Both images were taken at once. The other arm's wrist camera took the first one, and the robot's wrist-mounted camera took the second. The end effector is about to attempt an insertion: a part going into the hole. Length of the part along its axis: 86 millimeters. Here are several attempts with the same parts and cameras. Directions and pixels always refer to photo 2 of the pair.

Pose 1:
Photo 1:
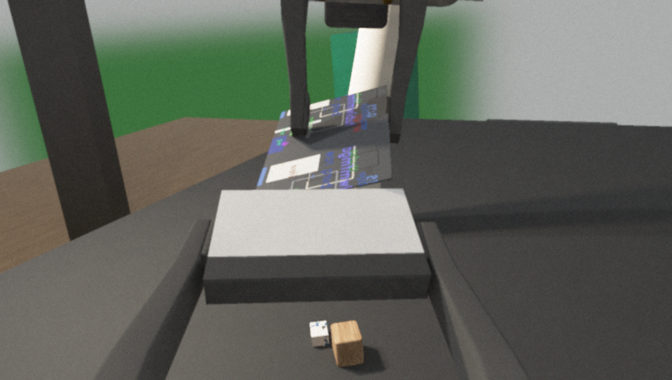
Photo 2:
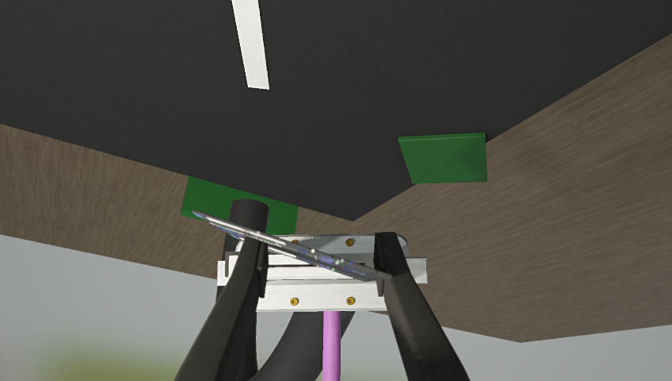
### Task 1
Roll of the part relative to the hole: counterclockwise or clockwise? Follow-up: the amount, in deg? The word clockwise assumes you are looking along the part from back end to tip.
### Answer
19° clockwise

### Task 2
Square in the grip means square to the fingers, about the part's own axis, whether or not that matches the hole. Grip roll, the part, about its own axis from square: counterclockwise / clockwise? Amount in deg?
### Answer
19° clockwise

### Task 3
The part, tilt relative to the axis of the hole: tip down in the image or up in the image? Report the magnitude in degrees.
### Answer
1° up

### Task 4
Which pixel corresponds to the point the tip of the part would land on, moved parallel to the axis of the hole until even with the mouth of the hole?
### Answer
(305, 261)

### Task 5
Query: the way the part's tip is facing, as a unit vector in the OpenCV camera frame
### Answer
[-0.03, 0.18, 0.98]

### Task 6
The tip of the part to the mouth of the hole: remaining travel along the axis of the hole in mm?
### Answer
5.7 mm

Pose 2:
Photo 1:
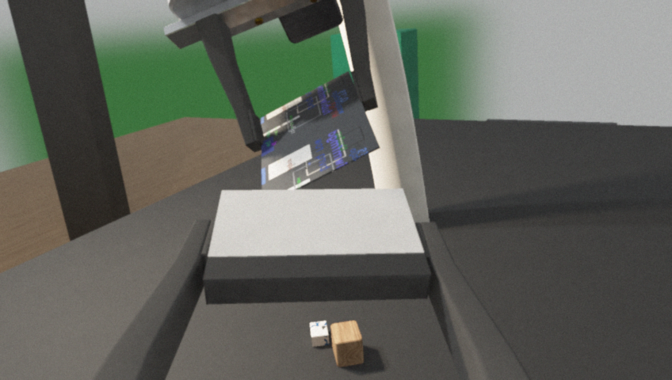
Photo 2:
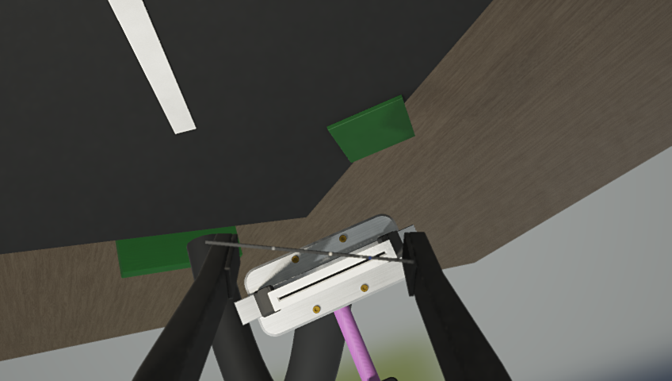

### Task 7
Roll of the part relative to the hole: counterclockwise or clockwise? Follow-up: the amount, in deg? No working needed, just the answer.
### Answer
29° clockwise

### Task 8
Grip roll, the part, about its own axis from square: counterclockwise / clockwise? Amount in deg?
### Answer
6° clockwise

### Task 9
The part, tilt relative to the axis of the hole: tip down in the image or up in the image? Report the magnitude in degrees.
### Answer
2° up

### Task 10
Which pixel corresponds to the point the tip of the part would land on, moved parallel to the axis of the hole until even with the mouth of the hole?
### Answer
(332, 255)

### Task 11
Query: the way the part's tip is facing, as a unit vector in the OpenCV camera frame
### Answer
[0.06, 0.12, 0.99]

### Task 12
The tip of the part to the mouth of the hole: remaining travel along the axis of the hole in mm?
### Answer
29.8 mm

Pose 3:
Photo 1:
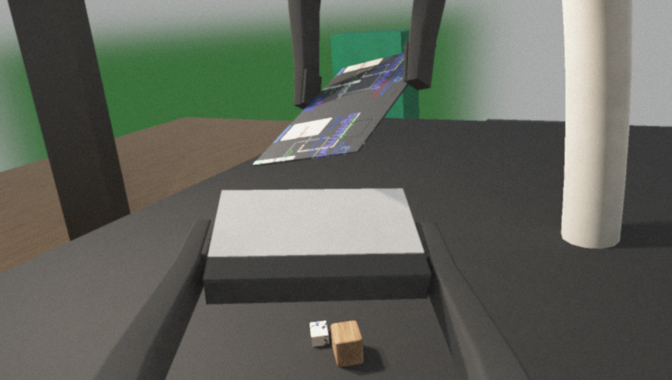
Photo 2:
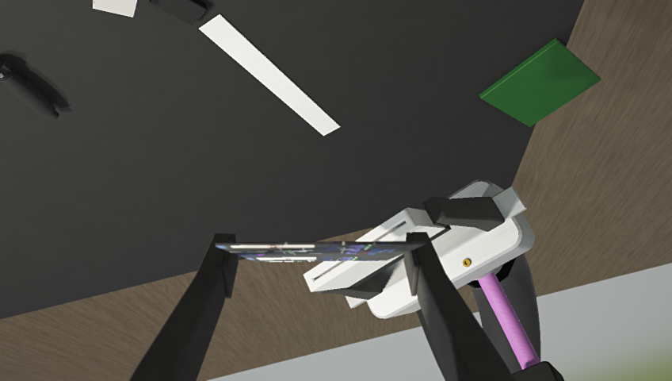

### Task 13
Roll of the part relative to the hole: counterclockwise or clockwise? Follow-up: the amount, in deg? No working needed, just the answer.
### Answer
27° clockwise

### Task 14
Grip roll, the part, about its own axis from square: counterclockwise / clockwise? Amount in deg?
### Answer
0°

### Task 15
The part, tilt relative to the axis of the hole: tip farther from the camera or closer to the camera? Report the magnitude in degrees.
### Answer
33° farther

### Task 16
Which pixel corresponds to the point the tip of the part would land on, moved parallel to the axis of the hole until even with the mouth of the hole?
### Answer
(352, 259)

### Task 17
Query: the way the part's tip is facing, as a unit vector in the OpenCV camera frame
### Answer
[-0.03, 0.18, 0.98]

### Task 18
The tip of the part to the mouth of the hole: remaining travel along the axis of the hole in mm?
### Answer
26.3 mm
